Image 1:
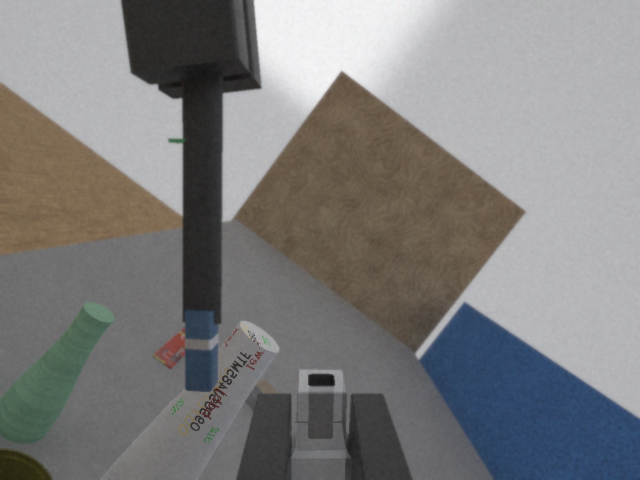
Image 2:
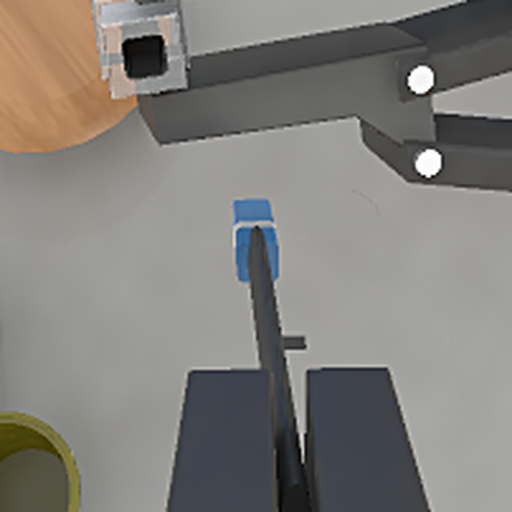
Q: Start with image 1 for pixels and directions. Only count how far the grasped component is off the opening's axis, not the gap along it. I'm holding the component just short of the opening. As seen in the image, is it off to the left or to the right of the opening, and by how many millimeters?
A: To the left, 28.3 mm
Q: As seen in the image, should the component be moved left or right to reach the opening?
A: Right
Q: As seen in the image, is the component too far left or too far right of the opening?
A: Too far left
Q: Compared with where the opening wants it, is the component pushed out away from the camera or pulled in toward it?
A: Pulled in
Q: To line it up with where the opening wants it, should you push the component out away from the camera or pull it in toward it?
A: Push out
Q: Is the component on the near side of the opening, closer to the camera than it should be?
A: Yes
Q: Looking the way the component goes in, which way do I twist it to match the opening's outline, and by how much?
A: Counterclockwise, 6°
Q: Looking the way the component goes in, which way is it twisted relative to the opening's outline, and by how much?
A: Clockwise, 6°
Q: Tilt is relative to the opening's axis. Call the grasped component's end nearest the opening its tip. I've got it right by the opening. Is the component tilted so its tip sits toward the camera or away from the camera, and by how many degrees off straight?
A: Tip toward the camera, 4°
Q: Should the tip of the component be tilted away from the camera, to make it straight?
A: Yes
